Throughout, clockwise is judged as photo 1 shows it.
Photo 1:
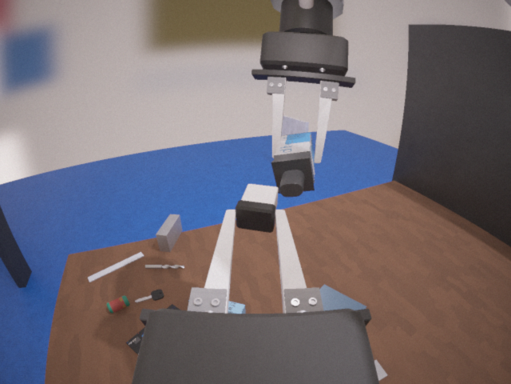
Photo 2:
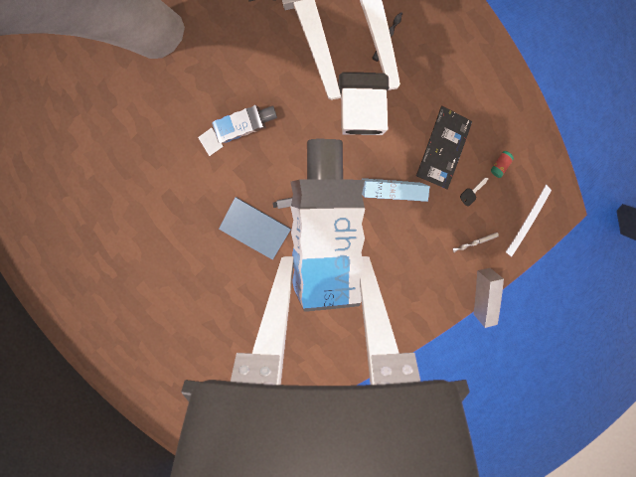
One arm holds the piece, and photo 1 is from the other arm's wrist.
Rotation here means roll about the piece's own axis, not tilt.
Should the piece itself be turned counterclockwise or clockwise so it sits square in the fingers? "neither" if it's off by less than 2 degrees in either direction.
Clockwise

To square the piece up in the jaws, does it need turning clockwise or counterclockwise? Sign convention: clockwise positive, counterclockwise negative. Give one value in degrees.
14
